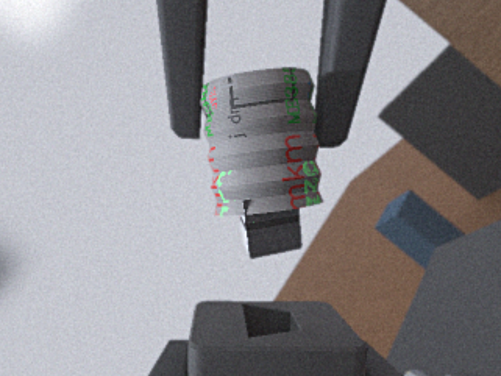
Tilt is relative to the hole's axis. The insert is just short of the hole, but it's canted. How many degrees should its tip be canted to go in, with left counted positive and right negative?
+7.3°
